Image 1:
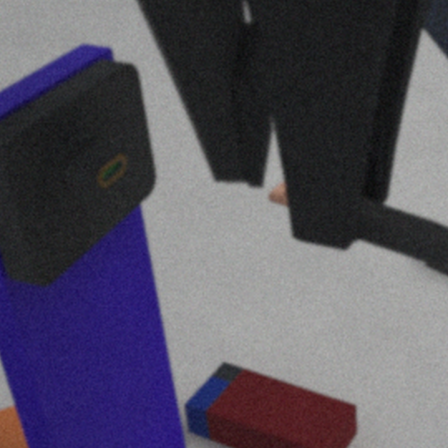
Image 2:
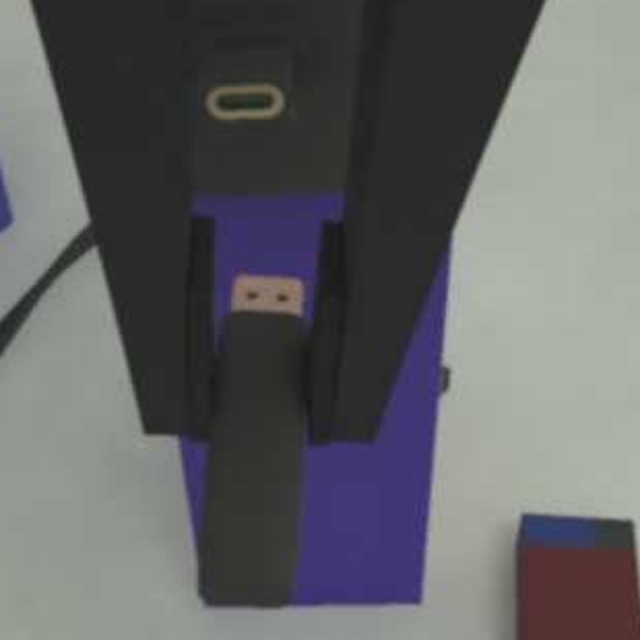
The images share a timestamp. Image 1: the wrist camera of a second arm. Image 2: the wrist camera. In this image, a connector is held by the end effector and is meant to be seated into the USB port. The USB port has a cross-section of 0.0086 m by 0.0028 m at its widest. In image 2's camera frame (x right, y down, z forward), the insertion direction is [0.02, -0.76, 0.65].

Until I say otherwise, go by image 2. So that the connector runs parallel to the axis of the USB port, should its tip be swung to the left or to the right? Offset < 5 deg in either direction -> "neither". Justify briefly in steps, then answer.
Tip at (268, 282)
30 mm back along its center line: (252, 493)
If it were straight, that would be at (264, 470)
The difference has a component of 11.3 px to the left
At about 9.45 px/mm, that's 11.3 / 9.45 = 1.2 mm
Its back end leans asin(1.2 / 30) = 2° that way, so its tip points to the right
=> neither
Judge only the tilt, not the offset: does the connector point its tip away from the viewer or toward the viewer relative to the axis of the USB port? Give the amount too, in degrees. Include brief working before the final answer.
Tip at (268, 282)
30 mm back along its center line: (252, 493)
If it were straight, that would be at (264, 470)
The difference has a component of 25.9 px away from the viewer
At about 6.13 px/mm, that's 25.9 / 6.13 = 4.2 mm
Its back end leans asin(4.2 / 30) = 8° that way, so its tip points toward the viewer
=> 8 deg toward
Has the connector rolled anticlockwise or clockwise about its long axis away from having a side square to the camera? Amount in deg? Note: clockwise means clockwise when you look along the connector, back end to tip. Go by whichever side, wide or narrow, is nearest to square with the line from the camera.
1 deg anticlockwise
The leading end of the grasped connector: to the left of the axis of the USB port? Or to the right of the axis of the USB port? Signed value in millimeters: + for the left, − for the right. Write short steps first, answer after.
Tip at (268, 282), USB port at (245, 101)
Gap along the axis ≈ 39.7 mm
Pushed straight in, it lands at (272, 101)
Its miss has a component of 26.7 px to the right
Scale that way ≈ 7.0 px/mm
Offset = 26.7 / 7.0 = 3.8 mm
=> -3.8
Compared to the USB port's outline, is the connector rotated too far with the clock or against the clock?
with
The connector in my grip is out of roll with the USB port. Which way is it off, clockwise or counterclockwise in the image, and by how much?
Clockwise, by 5°.
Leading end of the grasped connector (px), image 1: (276, 190)
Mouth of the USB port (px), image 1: (112, 170)
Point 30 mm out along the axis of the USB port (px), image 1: (229, 191)
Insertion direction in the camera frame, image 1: [-0.95, -0.16, 0.26]
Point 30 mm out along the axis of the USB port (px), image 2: (239, 232)
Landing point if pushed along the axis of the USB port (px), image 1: (122, 163)
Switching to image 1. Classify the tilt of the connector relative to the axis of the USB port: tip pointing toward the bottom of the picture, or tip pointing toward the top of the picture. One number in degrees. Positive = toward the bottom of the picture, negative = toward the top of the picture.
-8
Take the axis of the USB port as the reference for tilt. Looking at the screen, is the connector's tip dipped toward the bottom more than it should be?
No
